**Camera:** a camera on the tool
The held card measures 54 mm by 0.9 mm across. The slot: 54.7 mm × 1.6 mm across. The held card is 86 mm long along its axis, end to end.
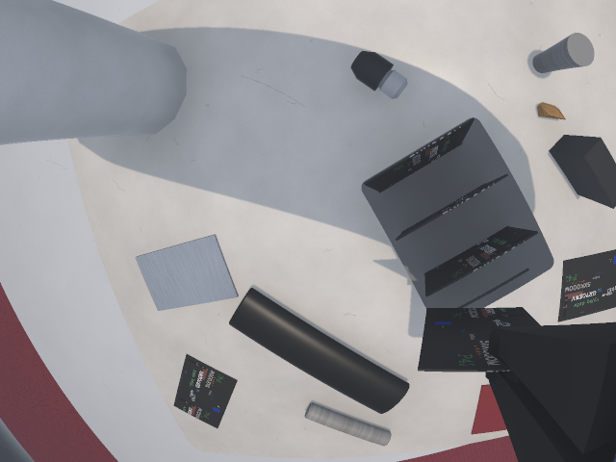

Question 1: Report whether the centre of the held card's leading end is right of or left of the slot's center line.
Left

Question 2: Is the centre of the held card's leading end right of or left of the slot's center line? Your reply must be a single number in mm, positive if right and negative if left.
-8

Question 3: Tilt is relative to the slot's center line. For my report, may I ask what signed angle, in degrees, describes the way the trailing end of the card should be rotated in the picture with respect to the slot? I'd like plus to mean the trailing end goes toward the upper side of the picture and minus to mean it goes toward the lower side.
-2°

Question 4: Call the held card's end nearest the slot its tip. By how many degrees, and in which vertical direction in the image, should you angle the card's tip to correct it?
2° up

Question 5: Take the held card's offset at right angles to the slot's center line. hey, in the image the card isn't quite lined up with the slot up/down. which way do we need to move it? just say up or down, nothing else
up

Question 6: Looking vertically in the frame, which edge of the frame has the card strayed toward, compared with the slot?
The bottom edge

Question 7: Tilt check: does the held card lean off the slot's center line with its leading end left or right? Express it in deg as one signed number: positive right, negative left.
2

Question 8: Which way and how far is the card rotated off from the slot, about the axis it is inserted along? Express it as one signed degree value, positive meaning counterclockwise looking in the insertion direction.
-28°

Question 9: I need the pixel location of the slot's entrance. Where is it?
[488, 292]

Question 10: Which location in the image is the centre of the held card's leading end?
[475, 308]

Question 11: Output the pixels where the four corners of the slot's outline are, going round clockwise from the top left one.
[446, 313], [527, 268], [528, 270], [447, 316]

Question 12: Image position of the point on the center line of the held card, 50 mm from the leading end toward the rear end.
[487, 336]

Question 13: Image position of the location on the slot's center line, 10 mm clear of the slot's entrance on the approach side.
[491, 296]

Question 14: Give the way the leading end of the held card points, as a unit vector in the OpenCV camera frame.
[0.36, -0.01, 0.93]

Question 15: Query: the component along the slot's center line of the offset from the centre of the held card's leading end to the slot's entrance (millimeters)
7 mm

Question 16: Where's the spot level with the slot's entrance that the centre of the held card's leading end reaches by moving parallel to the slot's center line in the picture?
[473, 305]
